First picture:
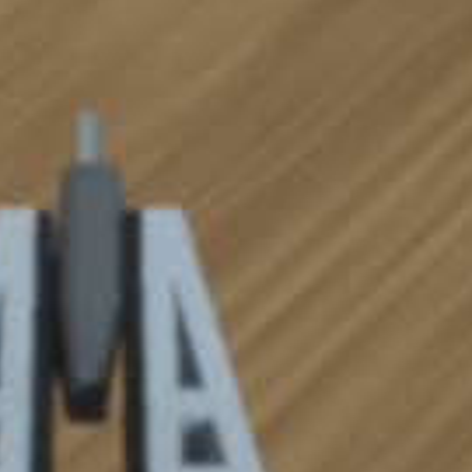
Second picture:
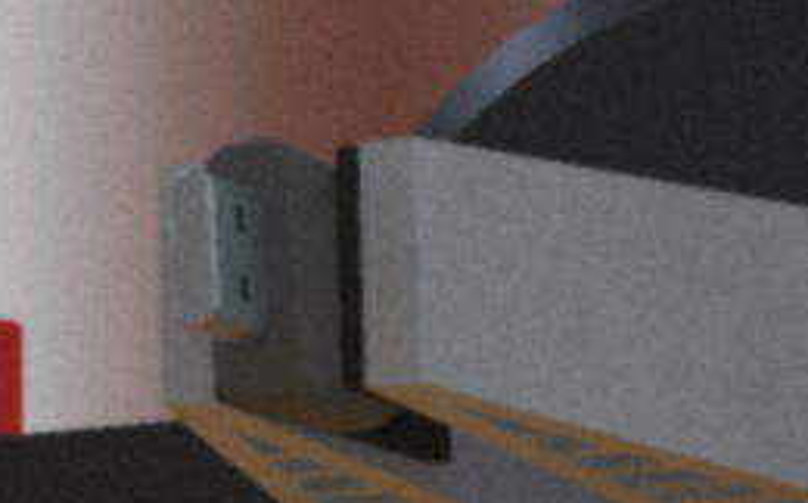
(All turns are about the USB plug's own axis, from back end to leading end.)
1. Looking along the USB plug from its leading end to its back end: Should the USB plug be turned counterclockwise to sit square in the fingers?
No

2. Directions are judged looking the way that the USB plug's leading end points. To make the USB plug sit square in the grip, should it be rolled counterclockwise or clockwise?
Counterclockwise

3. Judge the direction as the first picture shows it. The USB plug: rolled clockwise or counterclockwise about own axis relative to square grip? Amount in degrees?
3° clockwise
